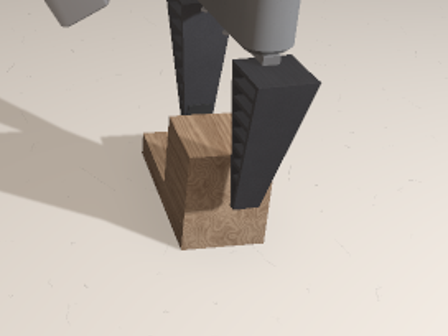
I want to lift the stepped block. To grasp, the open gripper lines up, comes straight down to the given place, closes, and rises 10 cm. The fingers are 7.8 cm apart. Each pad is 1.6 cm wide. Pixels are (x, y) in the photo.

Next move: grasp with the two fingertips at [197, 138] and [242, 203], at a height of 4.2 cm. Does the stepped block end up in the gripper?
Yes.
